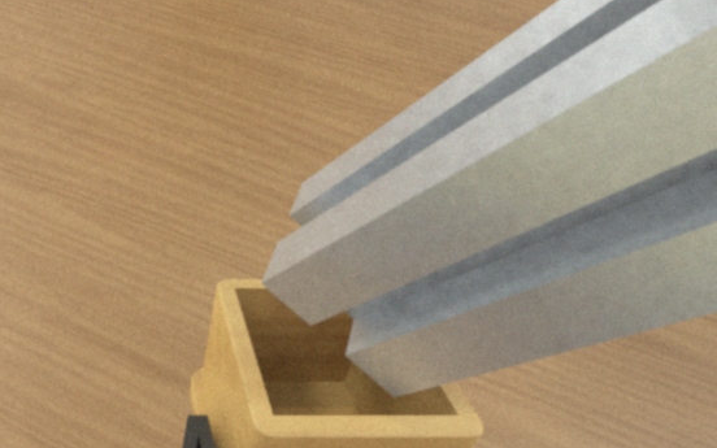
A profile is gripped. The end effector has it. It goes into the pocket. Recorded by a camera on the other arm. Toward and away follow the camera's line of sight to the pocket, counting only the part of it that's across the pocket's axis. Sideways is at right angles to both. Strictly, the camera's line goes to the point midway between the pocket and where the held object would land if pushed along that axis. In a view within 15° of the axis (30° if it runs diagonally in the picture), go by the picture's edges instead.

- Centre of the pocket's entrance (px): [333, 344]
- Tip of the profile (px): [344, 280]
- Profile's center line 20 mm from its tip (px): [504, 201]
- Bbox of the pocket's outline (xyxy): [234, 288, 458, 415]
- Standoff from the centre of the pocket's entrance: 6.9 mm

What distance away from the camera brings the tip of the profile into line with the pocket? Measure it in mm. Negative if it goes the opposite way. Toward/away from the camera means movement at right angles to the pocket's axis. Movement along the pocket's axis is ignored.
-4.2

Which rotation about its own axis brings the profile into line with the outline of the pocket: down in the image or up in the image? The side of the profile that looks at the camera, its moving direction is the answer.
Down

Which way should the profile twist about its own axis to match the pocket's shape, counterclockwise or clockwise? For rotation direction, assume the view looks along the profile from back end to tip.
Counterclockwise

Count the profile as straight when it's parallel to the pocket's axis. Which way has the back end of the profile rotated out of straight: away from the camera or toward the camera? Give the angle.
Toward the camera, 5°

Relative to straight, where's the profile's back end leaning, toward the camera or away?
It's leaning toward the camera.

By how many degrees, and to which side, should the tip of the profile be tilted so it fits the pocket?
34° to the right

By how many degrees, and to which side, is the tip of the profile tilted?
34° to the left

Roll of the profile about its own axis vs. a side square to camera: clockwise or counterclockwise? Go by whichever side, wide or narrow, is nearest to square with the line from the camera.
Counterclockwise
